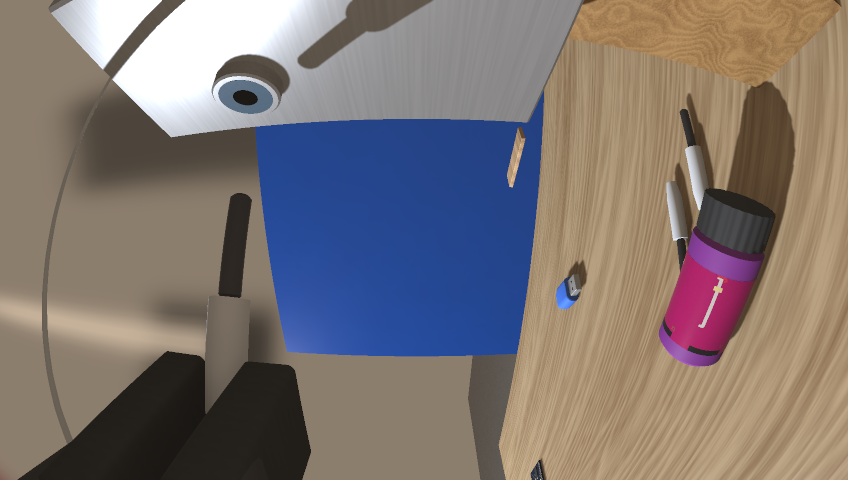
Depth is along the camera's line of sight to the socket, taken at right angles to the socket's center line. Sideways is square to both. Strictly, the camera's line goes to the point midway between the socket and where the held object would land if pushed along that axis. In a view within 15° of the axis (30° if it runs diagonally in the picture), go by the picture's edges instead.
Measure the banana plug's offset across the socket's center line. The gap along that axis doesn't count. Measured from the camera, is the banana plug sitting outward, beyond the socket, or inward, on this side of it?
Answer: Outward

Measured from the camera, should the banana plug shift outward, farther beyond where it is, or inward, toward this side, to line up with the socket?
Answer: Inward

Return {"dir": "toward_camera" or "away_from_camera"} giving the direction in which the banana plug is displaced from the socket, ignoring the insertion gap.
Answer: {"dir": "away_from_camera"}

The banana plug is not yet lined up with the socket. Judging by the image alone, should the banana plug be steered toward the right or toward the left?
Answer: Toward the left
